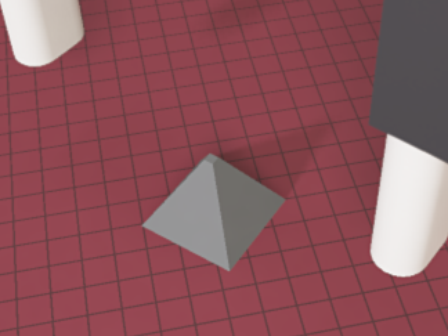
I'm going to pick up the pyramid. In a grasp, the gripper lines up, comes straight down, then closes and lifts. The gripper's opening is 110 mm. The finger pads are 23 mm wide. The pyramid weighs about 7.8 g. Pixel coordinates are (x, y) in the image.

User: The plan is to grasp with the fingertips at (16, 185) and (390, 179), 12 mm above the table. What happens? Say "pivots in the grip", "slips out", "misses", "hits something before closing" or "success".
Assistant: slips out
